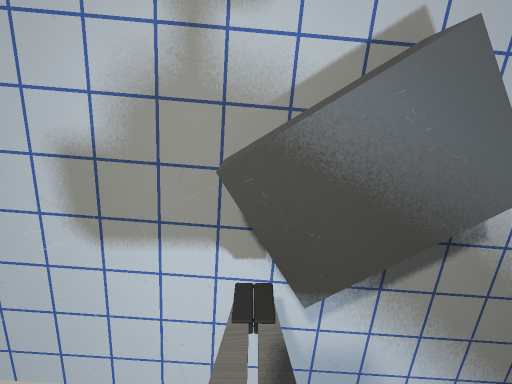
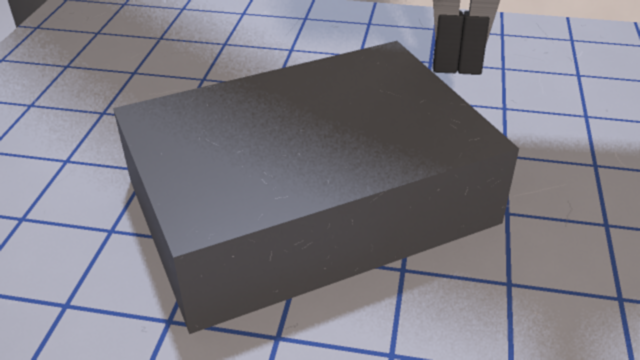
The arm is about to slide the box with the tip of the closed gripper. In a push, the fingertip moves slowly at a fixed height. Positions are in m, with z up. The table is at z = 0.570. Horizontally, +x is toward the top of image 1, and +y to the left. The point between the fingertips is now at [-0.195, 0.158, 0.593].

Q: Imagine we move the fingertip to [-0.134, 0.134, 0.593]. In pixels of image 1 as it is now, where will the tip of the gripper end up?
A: [307, 168]

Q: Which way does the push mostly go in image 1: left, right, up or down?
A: up

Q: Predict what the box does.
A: It slides, and turns clockwise by about 20° (seen from above).
